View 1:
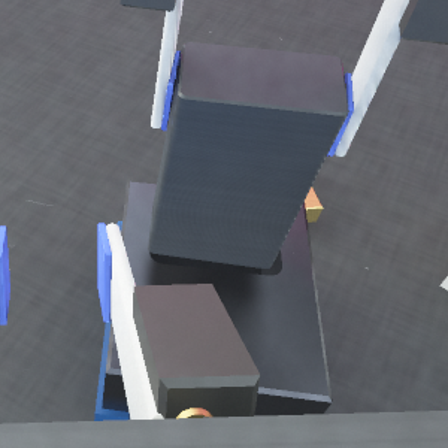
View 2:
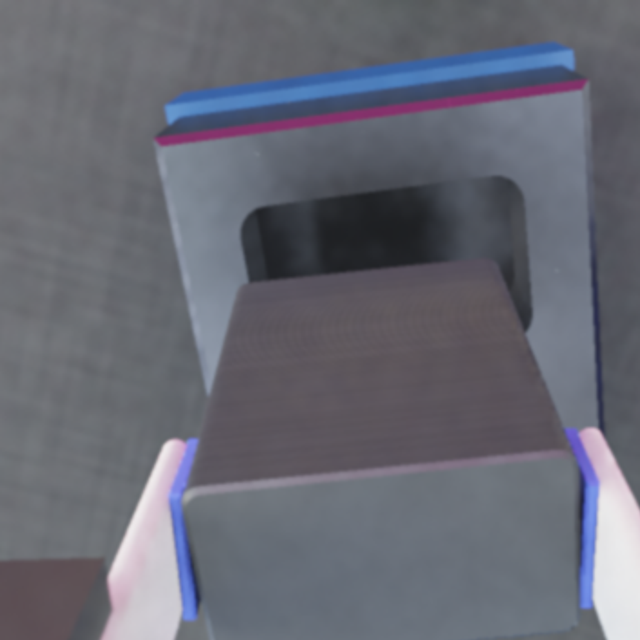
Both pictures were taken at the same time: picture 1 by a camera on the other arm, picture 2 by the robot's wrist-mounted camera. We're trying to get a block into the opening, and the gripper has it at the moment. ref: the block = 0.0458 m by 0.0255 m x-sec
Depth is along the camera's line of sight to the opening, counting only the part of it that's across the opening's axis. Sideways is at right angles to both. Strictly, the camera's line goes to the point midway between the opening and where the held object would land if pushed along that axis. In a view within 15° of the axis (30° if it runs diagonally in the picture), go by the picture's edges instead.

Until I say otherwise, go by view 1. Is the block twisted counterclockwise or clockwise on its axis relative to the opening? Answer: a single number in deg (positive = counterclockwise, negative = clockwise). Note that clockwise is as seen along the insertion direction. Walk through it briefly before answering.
Across its leading end, its midline runs from [151, 227] to [269, 243]
Matched to the opening, that would run from [151, 228] to [269, 241]
So it's rolled about 2° clockwise
Answer: -2

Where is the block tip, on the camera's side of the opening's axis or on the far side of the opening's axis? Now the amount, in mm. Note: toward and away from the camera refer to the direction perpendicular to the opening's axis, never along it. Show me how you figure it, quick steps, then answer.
View 1: leading end at [209, 235], opening at [214, 239]
View 2: leading end at [373, 338], opening at [389, 276]
Let g be the gap along the axis, d the offset away from view 1's camera, and s the offset to the right in view 1
s ≈ -2.3 mm
In view 1 it looks 0.9 mm out along the axis: 0.66 g + 0.75 d + 0.01 s = 0.9
In view 2 it looks 10.6 mm out along the axis: 0.25 g - 0.96 d + 0.15 s = 10.6
Solving: g = 11.1 mm, d = -8.5 mm
Answer: camera's side, 8.5 mm

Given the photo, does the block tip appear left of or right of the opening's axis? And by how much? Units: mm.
left, 2.3 mm

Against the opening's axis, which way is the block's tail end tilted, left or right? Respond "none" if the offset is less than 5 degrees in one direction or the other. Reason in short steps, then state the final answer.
Leading end at [209, 235]
50 mm back along its center line: [241, 140]
If it were straight, that would be at [238, 134]
The difference has a component of 3.9 px right
At about 3.24 px/mm, that's 3.9 / 3.24 = 1.2 mm
Its tail end leans asin(1.2 / 50) = 1° that way, so its leading end points left
Answer: none

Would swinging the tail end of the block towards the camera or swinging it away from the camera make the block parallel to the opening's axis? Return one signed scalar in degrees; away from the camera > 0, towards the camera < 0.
3

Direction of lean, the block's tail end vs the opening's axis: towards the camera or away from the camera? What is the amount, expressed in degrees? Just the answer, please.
towards, 3 degrees

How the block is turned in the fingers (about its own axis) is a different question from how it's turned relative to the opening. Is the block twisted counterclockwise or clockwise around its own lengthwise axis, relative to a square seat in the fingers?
counterclockwise
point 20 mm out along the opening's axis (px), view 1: [225, 205]
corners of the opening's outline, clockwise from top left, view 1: [153, 204], [277, 216], [283, 277], [148, 262]
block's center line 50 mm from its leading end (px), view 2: [381, 467]
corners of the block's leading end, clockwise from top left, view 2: [238, 286], [494, 259], [500, 387], [259, 412]
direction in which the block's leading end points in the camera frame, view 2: [-0.03, -0.48, 0.88]
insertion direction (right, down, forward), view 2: [-0.02, -0.43, 0.90]
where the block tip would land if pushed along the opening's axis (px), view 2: [372, 320]
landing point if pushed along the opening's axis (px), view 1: [204, 252]
